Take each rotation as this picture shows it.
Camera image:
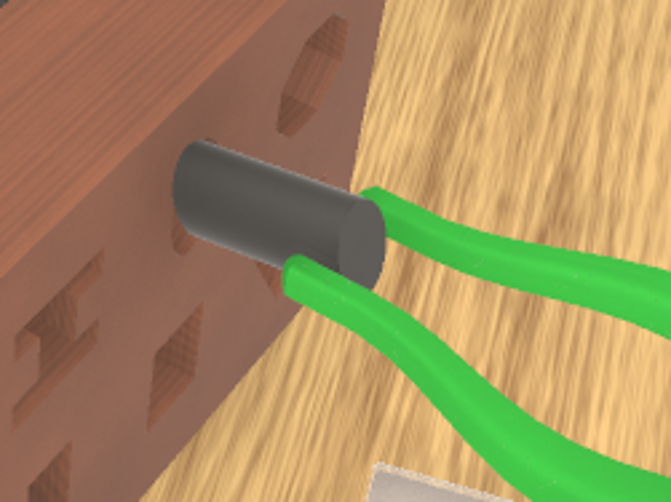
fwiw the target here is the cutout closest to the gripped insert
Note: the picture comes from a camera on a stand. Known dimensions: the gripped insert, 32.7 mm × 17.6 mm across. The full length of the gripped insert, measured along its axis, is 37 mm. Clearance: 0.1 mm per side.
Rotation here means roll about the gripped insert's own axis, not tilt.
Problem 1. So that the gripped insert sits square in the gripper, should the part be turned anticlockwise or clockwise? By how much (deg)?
32° clockwise
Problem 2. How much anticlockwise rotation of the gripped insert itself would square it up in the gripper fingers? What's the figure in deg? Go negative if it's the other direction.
-32
